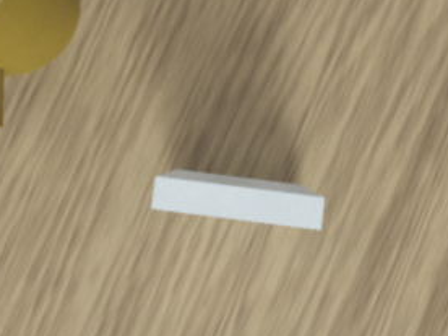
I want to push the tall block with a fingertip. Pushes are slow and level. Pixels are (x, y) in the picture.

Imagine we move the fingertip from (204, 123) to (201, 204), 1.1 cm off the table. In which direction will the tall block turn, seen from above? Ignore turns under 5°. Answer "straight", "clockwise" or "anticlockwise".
anticlockwise

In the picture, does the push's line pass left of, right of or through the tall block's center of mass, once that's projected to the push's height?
Left of it

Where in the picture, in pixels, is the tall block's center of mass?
(237, 195)

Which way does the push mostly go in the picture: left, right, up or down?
down
